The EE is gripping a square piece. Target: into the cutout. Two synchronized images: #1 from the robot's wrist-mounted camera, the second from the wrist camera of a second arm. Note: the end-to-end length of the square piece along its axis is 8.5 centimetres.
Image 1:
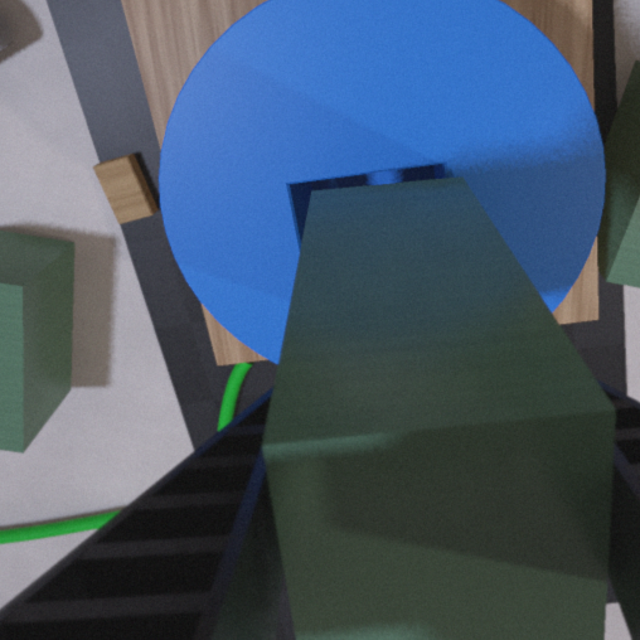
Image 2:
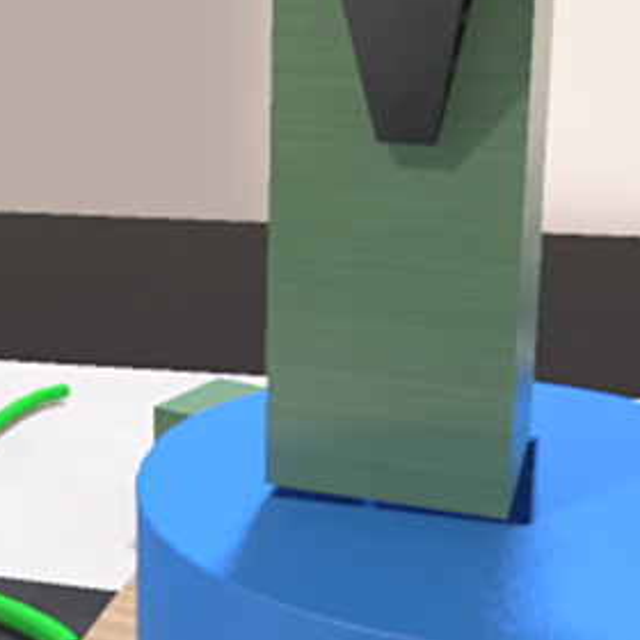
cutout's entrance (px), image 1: [377, 245]
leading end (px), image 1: [393, 252]
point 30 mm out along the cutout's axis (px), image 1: [378, 305]
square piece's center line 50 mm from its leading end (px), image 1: [414, 373]
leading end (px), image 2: [404, 454]
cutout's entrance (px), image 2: [413, 464]
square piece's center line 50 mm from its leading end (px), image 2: [414, 177]
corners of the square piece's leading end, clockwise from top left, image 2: [321, 403], [530, 429], [507, 519], [264, 483]
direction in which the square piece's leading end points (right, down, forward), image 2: [-0.01, 0.98, 0.19]
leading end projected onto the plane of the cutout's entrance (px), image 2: [403, 472]
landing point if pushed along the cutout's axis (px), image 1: [392, 247]

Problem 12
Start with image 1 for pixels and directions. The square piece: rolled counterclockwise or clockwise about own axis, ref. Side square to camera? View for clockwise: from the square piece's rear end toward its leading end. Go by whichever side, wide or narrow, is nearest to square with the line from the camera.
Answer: clockwise

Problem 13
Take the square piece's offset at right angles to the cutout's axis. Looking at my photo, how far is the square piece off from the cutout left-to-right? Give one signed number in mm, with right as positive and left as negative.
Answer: +4.3 mm

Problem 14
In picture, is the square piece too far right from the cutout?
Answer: Yes

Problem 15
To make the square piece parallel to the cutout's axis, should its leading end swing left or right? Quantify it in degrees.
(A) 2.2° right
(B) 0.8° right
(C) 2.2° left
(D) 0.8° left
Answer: A

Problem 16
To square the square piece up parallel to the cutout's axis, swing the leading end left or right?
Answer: right

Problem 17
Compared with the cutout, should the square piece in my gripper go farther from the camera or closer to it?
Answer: It should go closer to the camera.

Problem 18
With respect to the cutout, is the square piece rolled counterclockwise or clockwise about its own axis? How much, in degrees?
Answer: clockwise, 3.1°

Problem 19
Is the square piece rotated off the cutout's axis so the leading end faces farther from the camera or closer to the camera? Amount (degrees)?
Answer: farther, 0.8°

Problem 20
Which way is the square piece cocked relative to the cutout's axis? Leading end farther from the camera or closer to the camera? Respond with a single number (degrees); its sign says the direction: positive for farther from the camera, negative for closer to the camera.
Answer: 0.8

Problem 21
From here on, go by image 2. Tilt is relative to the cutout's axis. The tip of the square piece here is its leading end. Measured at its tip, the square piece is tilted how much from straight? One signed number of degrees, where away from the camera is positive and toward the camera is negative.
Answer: +2.3°

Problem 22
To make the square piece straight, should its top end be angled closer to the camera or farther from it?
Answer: It should be angled farther from the camera.
